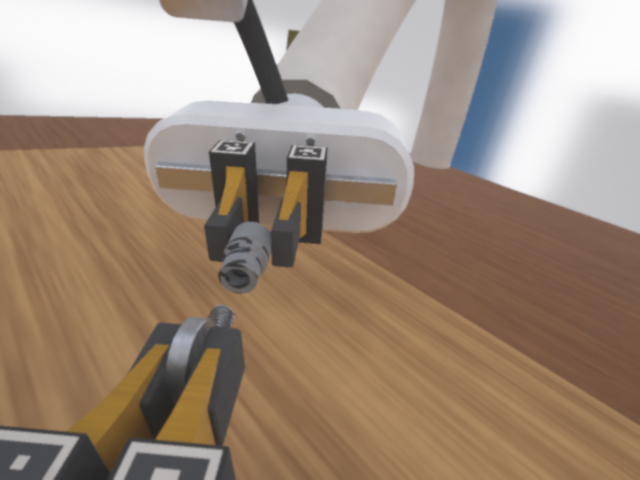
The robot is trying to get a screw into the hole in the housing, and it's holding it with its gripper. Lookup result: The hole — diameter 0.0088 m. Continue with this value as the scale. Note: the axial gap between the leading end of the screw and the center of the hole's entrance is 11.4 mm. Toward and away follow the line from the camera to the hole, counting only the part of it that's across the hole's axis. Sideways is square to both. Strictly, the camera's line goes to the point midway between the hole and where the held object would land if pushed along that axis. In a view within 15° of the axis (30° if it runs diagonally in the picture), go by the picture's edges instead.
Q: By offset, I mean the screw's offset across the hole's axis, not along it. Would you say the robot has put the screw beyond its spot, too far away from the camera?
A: Yes
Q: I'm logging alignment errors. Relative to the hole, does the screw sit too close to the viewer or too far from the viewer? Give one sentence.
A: It sits too far from the viewer.
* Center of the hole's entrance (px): (237, 279)
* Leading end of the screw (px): (223, 313)
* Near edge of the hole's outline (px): (241, 269)
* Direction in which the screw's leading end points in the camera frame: [0.15, -0.54, 0.83]
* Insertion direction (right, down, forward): [0.07, -0.55, 0.83]
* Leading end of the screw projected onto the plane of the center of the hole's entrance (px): (233, 289)
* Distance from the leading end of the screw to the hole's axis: 0.53 cm
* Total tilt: 4.4°
